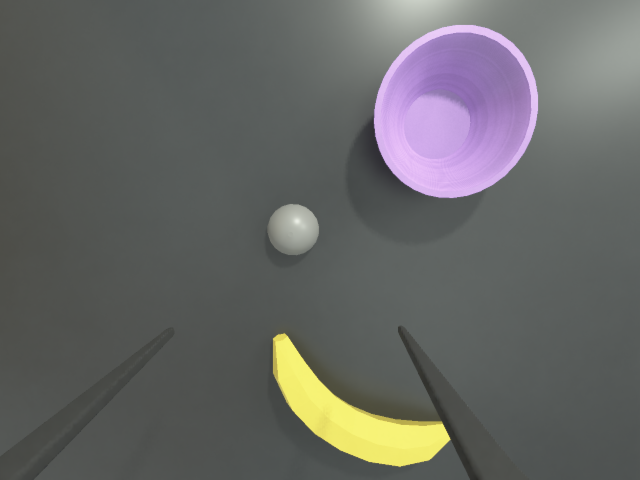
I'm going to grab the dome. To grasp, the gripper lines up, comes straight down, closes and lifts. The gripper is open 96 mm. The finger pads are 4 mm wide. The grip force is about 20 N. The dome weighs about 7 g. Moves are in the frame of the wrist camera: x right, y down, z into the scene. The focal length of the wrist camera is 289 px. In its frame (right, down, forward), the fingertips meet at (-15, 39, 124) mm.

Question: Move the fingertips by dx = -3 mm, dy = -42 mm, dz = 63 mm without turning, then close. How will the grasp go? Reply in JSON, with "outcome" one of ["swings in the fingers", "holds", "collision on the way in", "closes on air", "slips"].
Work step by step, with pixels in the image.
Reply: Open fingertips: (218, 234) and (366, 232)
Their height above the table: 14 mm
Way in: clear.
The fingers overlap it by 4 mm from their tips.
They meet a corner or a slope.
That's too steep for friction to hold.
Answer: {"outcome": "slips"}

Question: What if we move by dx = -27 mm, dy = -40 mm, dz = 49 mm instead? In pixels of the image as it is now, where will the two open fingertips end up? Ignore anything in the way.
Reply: (169, 238) and (329, 236)

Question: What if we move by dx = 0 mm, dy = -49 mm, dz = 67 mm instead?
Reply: (225, 225) and (370, 223)

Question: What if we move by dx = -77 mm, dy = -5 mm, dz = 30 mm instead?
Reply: (57, 303) and (236, 301)

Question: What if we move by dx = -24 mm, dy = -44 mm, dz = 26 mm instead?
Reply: (154, 230) and (338, 228)

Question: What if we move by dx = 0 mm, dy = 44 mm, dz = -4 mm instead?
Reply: (169, 438) and (400, 437)

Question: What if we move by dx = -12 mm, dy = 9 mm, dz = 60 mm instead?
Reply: (202, 315) and (353, 314)
